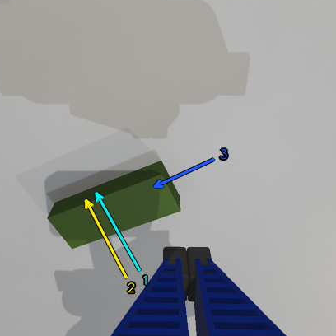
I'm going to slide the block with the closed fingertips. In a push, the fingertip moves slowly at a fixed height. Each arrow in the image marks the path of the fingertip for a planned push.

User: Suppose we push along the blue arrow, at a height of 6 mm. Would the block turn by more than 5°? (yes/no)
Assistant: no
